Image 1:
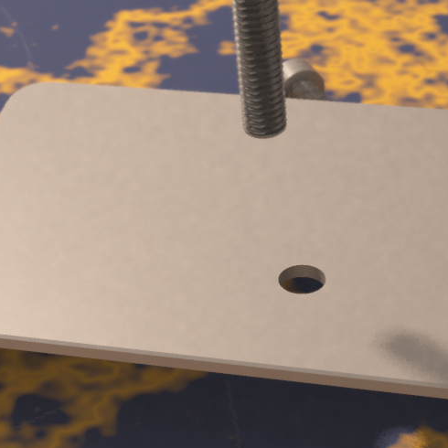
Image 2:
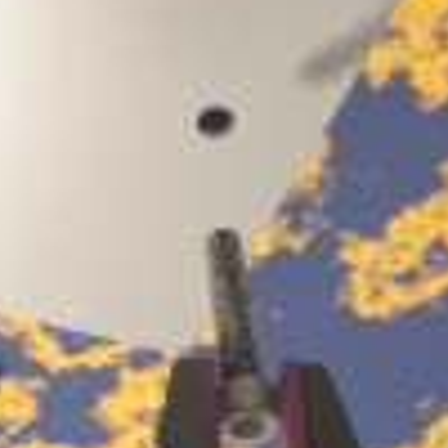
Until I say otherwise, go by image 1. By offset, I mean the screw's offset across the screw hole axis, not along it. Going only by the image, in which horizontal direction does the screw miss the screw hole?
Leftward
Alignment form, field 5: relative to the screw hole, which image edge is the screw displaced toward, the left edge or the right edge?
Left edge
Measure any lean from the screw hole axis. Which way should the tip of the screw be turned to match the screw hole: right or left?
Left
